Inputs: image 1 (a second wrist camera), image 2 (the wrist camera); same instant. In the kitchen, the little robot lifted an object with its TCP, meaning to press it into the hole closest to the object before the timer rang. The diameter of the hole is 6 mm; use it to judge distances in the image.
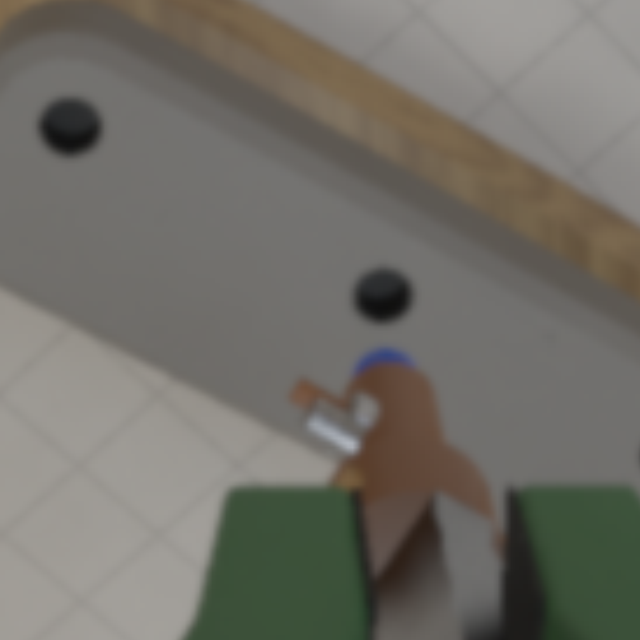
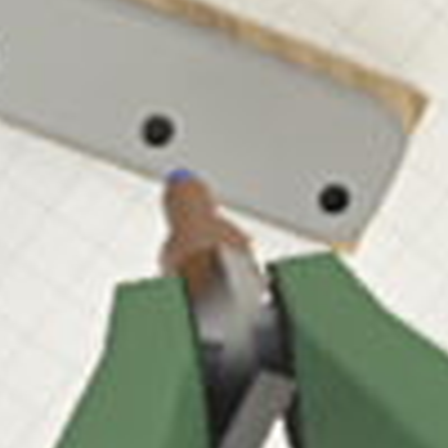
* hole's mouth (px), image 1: (383, 296)
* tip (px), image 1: (385, 378)
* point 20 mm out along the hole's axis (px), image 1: (401, 390)
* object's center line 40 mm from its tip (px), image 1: (415, 575)
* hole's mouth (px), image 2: (157, 131)
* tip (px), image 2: (180, 185)
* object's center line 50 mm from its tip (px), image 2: (226, 327)
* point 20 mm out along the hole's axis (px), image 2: (163, 157)
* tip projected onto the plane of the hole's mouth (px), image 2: (170, 149)
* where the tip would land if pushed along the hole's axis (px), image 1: (364, 261)
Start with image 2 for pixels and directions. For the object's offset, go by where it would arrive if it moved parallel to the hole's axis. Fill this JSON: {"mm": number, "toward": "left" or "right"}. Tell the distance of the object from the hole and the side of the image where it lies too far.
{"mm": 2, "toward": "right"}
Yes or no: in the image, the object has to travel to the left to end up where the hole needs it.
Yes
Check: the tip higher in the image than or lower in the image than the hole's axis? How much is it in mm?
lower, 3 mm
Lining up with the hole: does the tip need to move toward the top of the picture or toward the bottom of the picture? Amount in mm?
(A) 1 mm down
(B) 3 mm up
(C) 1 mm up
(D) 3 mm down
B
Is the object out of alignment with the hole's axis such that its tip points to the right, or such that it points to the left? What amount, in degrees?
left, 3 deg
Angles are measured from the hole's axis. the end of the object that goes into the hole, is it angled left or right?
left
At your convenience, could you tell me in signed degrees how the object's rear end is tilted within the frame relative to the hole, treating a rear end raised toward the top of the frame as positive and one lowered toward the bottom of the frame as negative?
-6°
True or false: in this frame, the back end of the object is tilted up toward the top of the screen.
False
